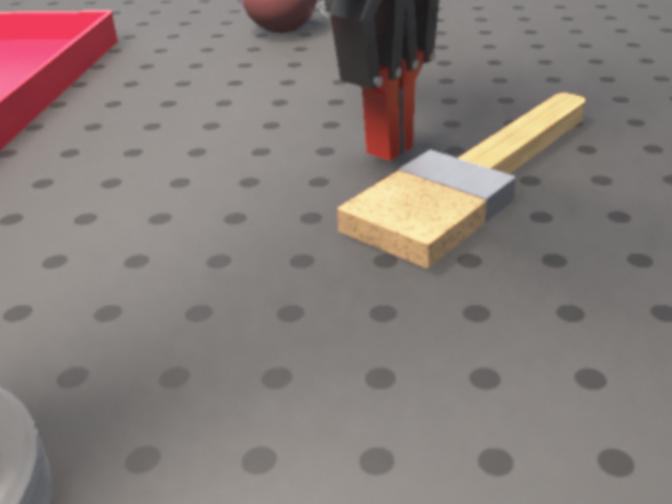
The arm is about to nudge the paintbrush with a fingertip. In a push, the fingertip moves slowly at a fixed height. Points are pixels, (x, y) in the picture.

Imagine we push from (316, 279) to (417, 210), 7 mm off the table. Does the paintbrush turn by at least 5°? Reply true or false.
false
